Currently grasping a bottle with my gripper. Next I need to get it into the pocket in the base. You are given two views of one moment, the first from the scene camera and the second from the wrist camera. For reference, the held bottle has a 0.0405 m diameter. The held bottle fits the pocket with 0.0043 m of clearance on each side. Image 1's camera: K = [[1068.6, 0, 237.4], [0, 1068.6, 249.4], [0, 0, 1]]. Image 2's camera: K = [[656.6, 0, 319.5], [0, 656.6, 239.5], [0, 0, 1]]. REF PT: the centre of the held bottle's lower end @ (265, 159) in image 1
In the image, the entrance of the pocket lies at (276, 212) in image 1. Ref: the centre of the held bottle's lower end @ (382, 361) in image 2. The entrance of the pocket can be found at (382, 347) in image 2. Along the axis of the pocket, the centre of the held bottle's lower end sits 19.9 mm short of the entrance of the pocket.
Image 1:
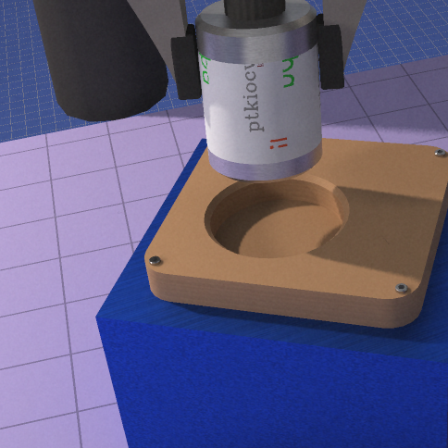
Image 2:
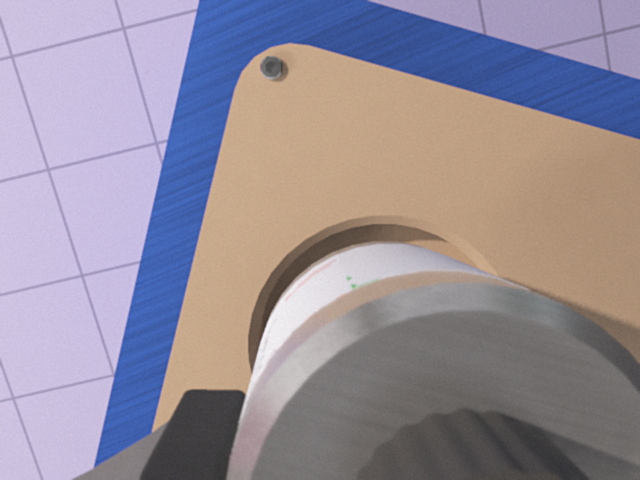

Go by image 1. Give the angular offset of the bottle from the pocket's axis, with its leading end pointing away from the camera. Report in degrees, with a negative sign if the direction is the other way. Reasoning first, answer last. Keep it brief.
Leading end at (265, 159)
50 mm back along its center line: (256, 24)
If it were straight, that would be at (252, 32)
The difference has a component of 8.8 px away from the camera
At about 1.36 px/mm, that's 8.8 / 1.36 = 6.5 mm
Its rear end leans asin(6.5 / 50) = 7° that way, so its leading end points toward the camera
Final answer: -7
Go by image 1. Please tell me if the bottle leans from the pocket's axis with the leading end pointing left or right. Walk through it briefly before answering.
Leading end at (265, 159)
50 mm back along its center line: (256, 24)
If it were straight, that would be at (252, 32)
The difference has a component of 4.9 px right
At about 3.03 px/mm, that's 4.9 / 3.03 = 1.6 mm
Its rear end leans asin(1.6 / 50) = 2° that way, so its leading end points left
Final answer: left
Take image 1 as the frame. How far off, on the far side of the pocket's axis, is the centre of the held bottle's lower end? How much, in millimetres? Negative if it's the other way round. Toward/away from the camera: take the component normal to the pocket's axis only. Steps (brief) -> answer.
Image 1: leading end at (265, 159), pocket at (276, 212)
Image 2: leading end at (382, 361), pocket at (382, 347)
Let g be the gap along the axis, d the offset away from image 1's camera, and s the offset to the right in image 1
s ≈ -1.7 mm
In image 1 it looks 19.2 mm out along the axis: 0.81 g + 0.59 d = 19.2
In image 2 it looks 2.2 mm out along the axis: 0.36 g - 0.91 d + 0.19 s = 2.2
Solving: g = 20.0 mm, d = 5.1 mm
Final answer: 5.1
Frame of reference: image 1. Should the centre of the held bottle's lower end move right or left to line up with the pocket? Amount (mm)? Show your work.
Leading end at (265, 159), pocket at (276, 212)
Gap along the axis ≈ 19.9 mm
Pushed straight in, it lands at (270, 205)
Its miss has a component of 4.6 px left
Scale that way ≈ 2.74 px/mm
Offset = 4.6 / 2.74 = 1.7 mm
Final answer: right, 1.7 mm
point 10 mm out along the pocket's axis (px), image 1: (273, 190)
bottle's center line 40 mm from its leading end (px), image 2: (430, 457)
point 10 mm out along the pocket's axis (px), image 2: (387, 367)
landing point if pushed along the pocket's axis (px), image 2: (372, 323)
